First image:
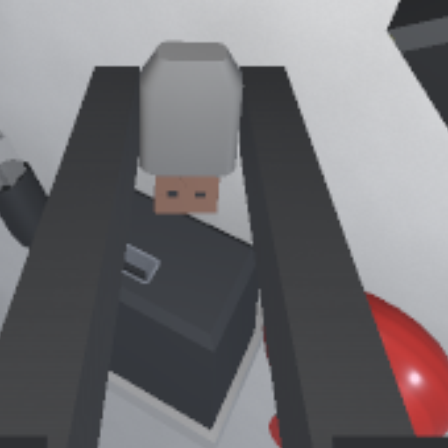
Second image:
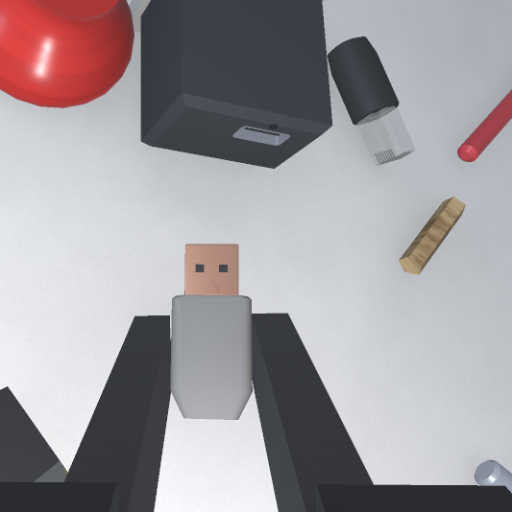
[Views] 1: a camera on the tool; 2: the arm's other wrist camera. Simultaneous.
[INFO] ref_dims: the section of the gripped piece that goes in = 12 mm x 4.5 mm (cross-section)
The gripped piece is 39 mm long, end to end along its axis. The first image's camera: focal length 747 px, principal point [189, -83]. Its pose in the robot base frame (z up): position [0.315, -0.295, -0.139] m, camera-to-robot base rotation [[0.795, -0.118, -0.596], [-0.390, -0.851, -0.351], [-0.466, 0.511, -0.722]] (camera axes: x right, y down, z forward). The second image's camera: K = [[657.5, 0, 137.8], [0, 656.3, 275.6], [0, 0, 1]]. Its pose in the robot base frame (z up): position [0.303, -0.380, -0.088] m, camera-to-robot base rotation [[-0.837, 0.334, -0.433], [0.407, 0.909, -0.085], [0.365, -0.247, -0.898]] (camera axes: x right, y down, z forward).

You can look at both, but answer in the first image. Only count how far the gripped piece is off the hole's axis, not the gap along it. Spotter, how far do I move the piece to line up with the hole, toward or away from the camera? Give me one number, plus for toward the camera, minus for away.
-7.7 mm

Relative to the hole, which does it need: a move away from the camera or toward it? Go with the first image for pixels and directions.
away

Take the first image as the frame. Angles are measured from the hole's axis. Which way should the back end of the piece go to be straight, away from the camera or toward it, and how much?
Toward the camera, 4 degrees.

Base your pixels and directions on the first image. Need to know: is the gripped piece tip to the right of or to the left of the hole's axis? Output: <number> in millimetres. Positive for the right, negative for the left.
12.5

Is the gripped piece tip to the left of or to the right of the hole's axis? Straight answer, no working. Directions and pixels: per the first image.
Right

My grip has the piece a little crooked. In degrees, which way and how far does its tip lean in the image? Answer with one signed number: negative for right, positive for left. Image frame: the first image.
2°

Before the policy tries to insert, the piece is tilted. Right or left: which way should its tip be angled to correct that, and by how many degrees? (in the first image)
Right, 2 degrees

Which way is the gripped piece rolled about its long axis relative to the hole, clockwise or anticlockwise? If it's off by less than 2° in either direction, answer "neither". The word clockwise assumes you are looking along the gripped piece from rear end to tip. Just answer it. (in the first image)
Anticlockwise

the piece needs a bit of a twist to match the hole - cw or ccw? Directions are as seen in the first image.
cw
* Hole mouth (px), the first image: [128, 259]
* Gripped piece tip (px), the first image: [185, 204]
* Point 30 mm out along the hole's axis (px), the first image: [121, 176]
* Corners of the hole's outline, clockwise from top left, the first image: [110, 238], [158, 262], [146, 282], [98, 256]
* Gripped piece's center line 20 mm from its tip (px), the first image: [189, 131]
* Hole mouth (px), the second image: [261, 135]
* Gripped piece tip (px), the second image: [211, 246]
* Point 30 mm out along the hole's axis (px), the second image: [267, 250]
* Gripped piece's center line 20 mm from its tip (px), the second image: [211, 332]
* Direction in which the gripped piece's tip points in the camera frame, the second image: [0.03, -0.98, 0.20]
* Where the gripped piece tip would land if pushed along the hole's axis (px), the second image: [208, 125]
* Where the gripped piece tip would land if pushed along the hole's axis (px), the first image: [186, 288]

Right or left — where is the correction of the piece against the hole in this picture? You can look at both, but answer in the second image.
Right

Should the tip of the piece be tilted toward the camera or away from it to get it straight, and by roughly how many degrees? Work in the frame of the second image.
Away from the camera, 4°

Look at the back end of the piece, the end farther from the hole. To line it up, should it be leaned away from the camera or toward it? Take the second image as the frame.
Toward it
